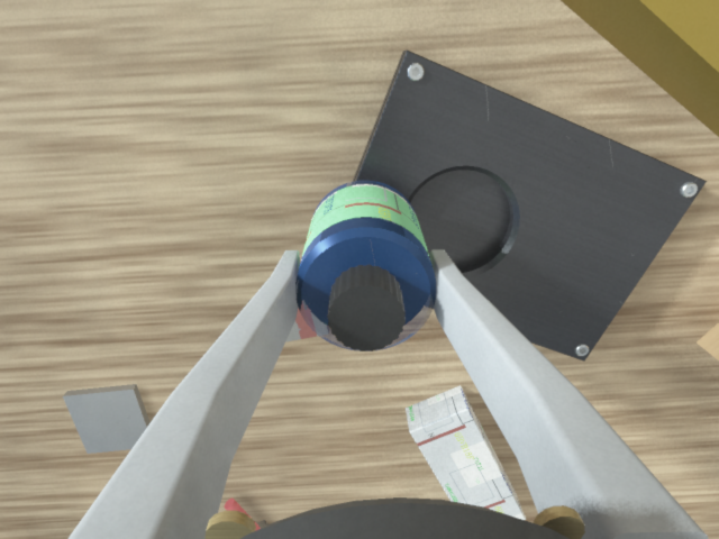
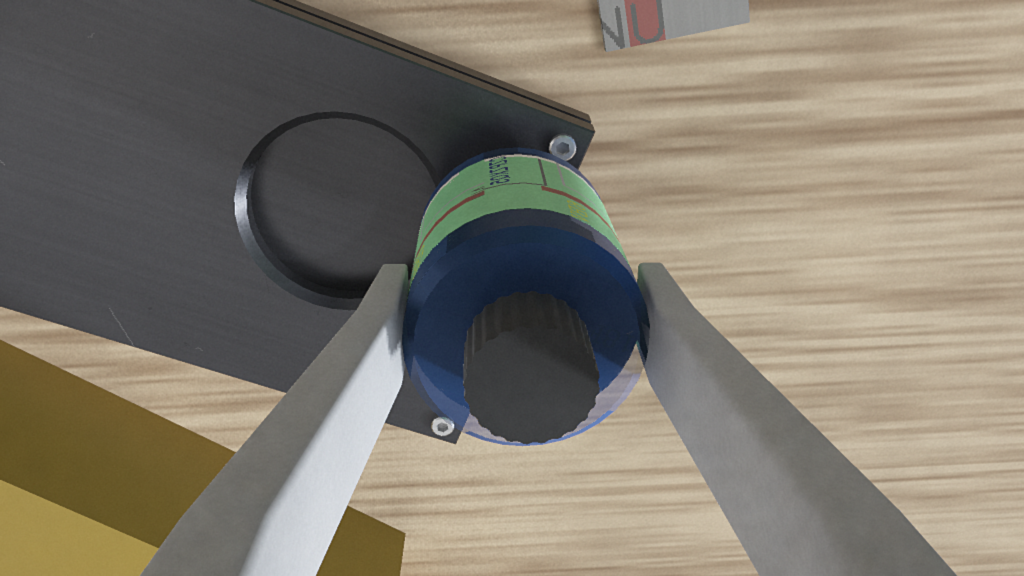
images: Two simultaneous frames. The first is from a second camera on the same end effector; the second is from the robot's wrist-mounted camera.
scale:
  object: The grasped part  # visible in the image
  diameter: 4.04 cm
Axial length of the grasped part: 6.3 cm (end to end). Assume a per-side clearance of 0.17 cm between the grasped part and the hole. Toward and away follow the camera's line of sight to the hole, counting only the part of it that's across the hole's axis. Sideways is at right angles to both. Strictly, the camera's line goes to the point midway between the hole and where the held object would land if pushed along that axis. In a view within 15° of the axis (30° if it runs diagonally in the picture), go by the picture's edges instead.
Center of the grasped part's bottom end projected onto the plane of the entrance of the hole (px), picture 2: (513,220)
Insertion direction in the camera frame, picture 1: [-0.02, -0.39, 0.92]
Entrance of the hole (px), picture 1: (459,225)
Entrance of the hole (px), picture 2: (342,216)
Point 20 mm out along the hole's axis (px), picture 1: (471,243)
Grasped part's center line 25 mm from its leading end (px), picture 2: (519,283)
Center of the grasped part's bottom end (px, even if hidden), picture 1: (364,230)
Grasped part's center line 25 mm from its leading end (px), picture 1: (365,258)
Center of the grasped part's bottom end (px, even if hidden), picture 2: (514,236)
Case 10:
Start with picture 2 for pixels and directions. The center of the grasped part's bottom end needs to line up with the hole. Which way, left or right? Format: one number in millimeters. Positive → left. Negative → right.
37.8
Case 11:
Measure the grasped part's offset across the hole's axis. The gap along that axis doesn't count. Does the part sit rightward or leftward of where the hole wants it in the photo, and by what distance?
Rightward, 37.8 mm
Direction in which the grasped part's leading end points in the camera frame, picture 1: [0.00, -0.43, 0.90]
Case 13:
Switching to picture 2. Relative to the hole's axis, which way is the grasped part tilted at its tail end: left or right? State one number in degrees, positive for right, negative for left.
1
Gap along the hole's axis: 9.3 mm
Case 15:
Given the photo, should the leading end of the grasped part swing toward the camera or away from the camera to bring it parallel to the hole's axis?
Toward
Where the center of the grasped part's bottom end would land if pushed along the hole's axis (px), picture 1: (363,223)
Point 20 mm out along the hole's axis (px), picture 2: (326,253)
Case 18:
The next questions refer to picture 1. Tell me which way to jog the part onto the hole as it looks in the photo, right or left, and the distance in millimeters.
Right, 35.0 millimeters
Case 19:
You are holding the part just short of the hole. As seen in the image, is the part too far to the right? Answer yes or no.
No
